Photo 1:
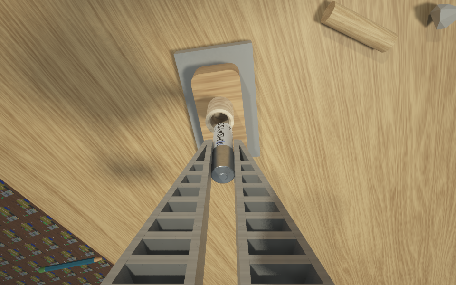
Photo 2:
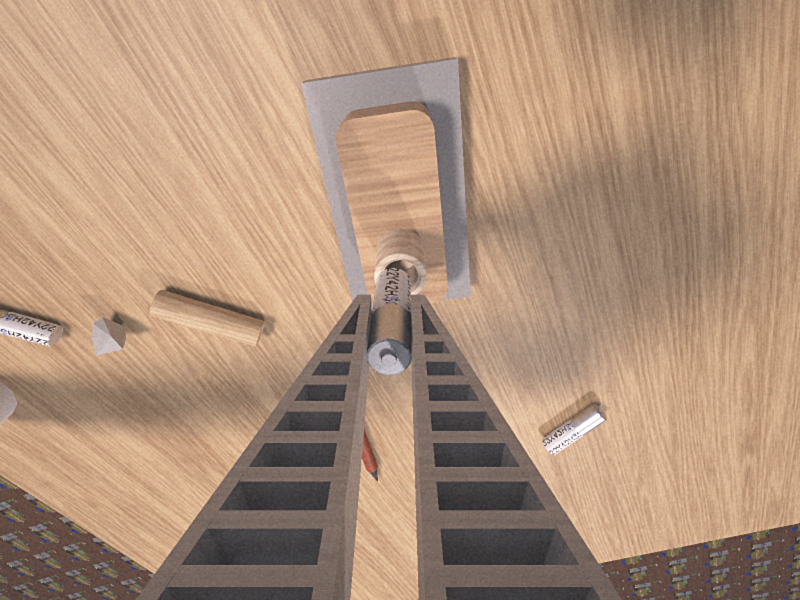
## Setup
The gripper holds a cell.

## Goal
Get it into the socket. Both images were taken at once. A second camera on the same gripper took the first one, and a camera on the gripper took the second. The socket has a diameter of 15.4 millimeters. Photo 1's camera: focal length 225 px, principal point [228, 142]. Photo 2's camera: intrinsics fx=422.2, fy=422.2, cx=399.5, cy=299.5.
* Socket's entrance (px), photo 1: [219, 122]
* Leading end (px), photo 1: [223, 130]
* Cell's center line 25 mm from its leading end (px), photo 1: [223, 149]
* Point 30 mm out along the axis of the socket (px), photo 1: [218, 142]
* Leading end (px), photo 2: [393, 282]
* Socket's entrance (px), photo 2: [400, 277]
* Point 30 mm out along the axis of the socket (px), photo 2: [400, 317]
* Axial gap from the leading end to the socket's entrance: 8.5 mm
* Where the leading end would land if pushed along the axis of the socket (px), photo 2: [393, 272]
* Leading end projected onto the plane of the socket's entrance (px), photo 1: [223, 124]
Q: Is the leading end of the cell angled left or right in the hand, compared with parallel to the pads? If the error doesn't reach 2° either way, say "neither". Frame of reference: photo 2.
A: neither
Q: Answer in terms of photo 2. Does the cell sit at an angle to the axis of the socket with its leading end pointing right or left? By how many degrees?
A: Right, 1°
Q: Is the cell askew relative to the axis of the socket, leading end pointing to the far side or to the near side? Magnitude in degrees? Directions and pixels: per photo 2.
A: Far side, 3°
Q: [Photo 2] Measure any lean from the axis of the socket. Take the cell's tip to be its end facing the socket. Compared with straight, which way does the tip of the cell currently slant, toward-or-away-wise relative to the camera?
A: Away from the camera
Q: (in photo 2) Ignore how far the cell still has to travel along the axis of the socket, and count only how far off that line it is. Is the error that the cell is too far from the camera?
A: No
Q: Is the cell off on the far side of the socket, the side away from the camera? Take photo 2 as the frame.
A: No
